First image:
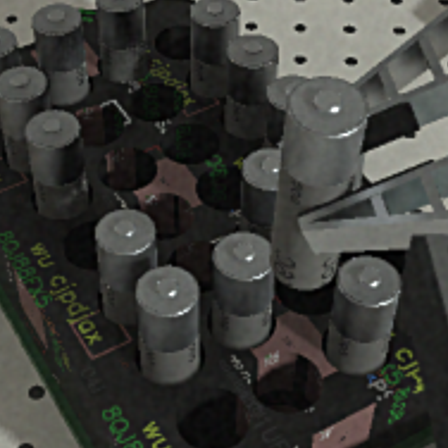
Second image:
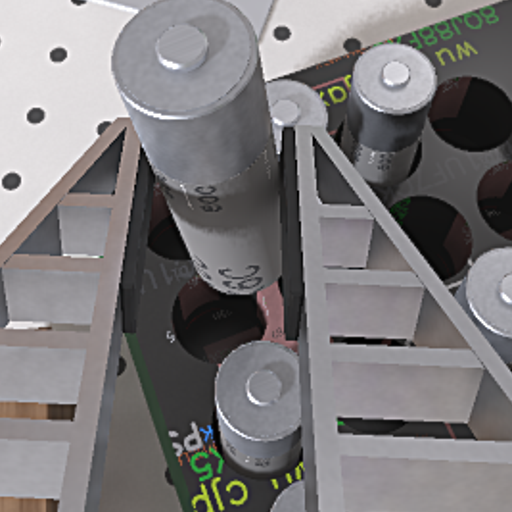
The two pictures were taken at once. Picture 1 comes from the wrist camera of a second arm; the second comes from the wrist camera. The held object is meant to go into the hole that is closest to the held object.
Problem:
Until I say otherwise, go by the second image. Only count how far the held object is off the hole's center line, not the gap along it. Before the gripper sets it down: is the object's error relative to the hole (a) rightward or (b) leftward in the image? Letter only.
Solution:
a

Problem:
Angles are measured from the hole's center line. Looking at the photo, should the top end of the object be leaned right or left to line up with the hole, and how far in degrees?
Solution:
Right, 6°

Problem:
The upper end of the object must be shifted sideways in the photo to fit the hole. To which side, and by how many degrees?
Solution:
Right, 6°

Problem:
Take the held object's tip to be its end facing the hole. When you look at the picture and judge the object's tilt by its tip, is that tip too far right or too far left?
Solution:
The tip is too far right.

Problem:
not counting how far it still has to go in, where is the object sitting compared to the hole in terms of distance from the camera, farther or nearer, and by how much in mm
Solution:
nearer, 2.6 mm

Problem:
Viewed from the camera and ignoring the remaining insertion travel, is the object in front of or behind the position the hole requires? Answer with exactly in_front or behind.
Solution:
in_front

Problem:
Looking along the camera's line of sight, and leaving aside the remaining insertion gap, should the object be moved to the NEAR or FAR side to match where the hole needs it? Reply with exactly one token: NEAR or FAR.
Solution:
FAR
